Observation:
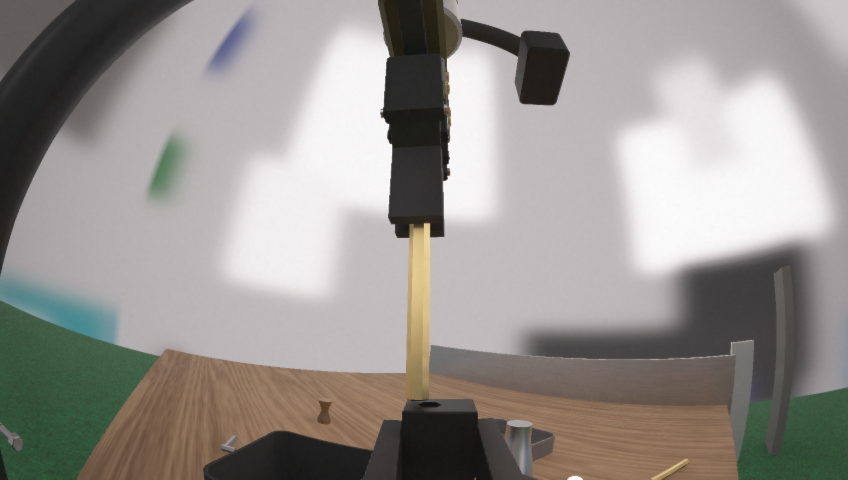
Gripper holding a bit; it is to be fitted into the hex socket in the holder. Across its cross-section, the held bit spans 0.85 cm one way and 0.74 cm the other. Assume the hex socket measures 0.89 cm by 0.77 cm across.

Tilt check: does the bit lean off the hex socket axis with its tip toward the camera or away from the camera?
toward

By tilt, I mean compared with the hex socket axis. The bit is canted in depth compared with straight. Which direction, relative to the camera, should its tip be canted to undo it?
Away from the camera

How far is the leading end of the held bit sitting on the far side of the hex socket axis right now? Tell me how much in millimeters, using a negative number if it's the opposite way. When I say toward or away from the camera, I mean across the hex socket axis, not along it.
1

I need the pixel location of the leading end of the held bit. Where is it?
(417, 399)

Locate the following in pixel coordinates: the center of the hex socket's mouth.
(429, 404)

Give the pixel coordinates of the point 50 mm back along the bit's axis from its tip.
(419, 269)

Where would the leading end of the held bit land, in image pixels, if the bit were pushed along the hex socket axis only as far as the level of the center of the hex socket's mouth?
(417, 403)

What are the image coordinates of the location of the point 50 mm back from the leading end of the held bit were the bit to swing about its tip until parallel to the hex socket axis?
(419, 265)
